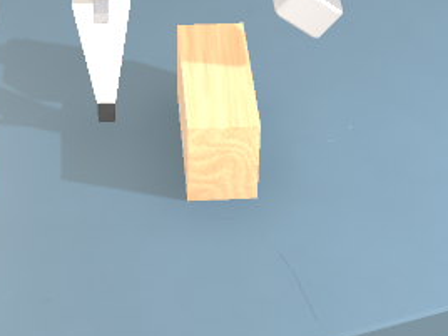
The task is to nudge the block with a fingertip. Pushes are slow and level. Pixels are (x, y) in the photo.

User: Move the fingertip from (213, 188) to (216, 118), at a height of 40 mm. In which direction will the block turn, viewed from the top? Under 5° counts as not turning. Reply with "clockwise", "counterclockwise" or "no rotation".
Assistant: no rotation

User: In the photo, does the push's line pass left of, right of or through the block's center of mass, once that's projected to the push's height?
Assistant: Through it

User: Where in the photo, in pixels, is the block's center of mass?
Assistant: (216, 109)

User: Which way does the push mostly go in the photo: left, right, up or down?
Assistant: up
